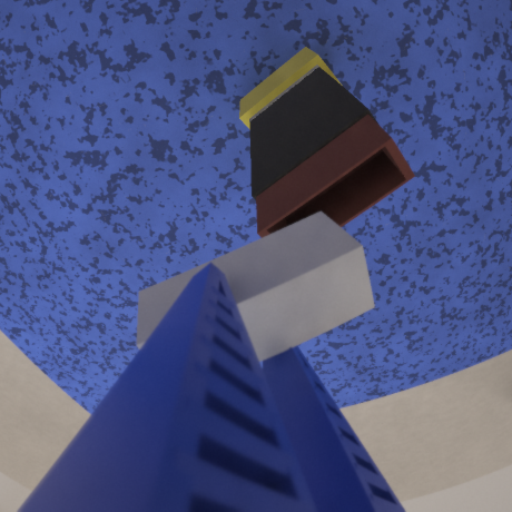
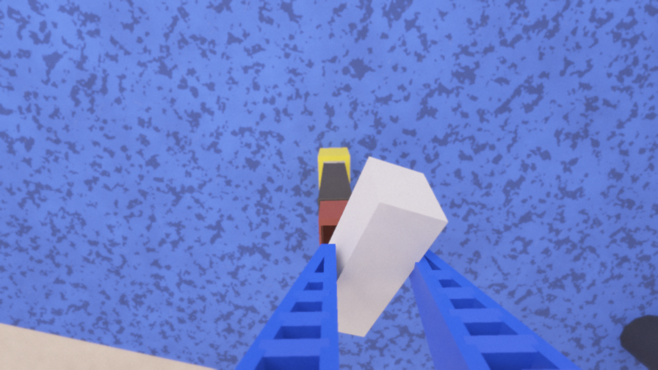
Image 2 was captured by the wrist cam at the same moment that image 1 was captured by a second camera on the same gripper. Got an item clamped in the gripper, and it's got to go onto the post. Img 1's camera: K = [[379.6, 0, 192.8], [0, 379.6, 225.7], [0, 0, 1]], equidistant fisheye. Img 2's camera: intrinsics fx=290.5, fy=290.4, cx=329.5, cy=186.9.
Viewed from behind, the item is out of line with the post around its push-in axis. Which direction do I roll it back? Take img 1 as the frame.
Counterclockwise
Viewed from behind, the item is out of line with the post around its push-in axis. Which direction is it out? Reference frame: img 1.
Clockwise
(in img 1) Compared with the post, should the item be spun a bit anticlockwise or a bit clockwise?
anticlockwise
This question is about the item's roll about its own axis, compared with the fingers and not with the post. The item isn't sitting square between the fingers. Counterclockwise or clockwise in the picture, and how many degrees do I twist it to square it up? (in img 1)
Counterclockwise, 20°
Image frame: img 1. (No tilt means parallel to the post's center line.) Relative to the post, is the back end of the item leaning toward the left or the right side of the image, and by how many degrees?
Toward the right side, 16 degrees
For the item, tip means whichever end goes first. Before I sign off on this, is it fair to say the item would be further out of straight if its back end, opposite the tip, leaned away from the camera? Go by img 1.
No
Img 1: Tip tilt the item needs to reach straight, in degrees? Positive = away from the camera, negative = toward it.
-8°
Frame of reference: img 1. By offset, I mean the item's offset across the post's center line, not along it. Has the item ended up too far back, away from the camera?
Yes
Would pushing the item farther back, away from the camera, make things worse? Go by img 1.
Yes
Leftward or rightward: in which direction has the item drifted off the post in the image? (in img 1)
Leftward
